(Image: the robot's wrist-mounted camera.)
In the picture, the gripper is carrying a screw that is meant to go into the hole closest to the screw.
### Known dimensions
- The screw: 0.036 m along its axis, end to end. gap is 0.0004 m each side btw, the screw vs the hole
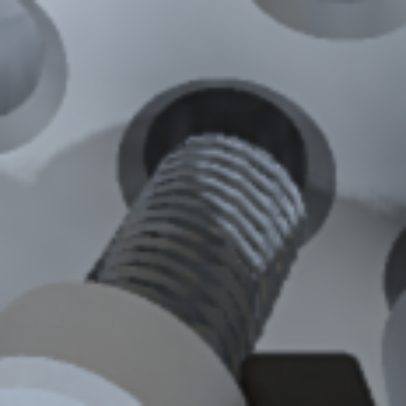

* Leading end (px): (230, 203)
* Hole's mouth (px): (225, 174)
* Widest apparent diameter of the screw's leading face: 160 px
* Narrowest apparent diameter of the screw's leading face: 124 px
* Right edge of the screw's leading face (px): (305, 218)
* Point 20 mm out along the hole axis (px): (229, 351)
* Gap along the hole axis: 1.7 mm
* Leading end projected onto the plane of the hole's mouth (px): (230, 189)
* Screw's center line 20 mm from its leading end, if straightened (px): (235, 387)
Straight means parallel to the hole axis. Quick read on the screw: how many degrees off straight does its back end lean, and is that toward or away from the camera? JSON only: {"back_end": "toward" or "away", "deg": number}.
{"back_end": "toward", "deg": 3}
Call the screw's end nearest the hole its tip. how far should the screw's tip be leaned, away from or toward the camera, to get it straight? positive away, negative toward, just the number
-3°
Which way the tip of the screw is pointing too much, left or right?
It points too much to the right.
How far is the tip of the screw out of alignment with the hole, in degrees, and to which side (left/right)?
17 degrees, right
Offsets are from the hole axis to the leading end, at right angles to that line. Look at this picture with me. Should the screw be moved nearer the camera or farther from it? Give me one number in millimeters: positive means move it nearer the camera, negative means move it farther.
+1.3 mm
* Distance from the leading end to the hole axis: 1.4 mm
